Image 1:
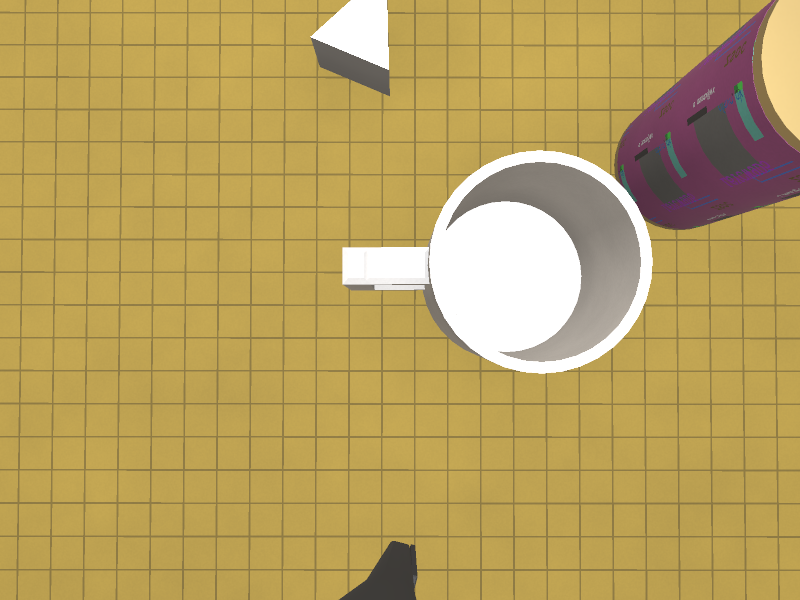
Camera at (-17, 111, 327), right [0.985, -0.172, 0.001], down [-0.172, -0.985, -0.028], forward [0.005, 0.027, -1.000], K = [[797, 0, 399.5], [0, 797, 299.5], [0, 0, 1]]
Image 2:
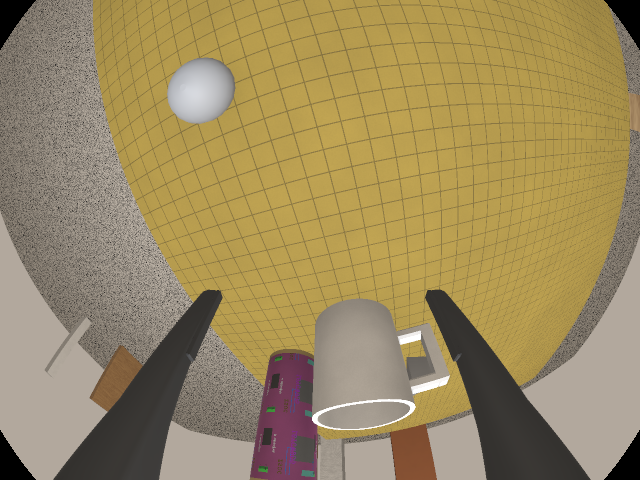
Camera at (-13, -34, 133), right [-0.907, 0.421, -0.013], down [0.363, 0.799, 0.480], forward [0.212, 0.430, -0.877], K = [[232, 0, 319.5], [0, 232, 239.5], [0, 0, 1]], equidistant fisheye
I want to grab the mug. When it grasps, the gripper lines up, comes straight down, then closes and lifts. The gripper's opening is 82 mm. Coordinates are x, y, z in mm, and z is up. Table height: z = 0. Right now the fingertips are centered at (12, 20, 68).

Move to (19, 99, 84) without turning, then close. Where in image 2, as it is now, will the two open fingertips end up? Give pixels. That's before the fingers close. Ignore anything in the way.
(296, 407) and (433, 396)

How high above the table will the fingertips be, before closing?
84 mm

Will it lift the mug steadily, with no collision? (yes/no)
no

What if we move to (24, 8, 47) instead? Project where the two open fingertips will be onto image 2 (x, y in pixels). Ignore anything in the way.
(203, 252) and (379, 253)

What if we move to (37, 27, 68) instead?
(194, 317) and (372, 324)

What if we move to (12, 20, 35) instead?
(244, 251) and (403, 251)

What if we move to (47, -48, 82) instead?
(67, 206) and (240, 181)
